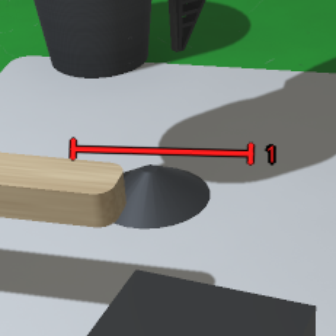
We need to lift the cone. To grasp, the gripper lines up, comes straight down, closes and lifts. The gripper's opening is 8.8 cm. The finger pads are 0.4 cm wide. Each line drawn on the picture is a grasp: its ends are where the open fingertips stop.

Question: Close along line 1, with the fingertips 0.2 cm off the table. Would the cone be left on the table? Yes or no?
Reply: Yes
